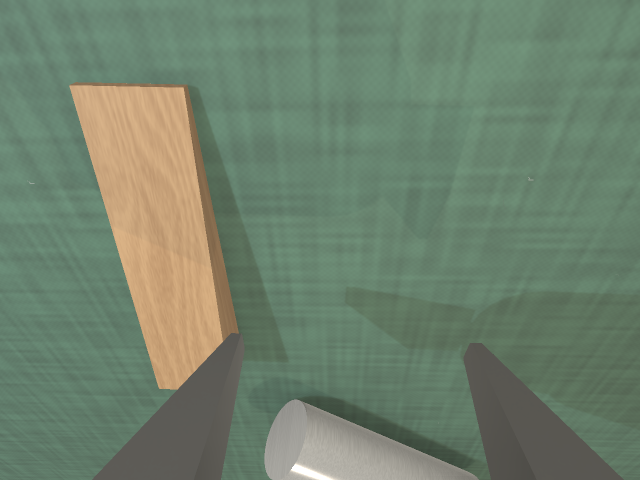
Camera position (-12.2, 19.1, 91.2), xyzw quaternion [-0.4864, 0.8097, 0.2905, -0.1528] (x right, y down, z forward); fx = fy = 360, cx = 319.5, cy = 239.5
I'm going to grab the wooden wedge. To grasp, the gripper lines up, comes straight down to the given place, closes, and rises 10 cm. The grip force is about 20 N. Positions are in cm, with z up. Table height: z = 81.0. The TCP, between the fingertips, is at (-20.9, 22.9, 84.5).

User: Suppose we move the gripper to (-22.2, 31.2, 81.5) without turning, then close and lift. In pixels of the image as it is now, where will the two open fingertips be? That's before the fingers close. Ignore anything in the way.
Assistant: (129, 349) and (276, 355)

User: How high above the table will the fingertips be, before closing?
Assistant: 0.5 cm

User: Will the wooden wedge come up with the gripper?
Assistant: Yes

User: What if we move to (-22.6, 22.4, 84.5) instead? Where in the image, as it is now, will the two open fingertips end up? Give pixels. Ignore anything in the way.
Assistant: (283, 365) and (493, 374)

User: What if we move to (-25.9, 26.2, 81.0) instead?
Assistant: (262, 356) and (403, 361)
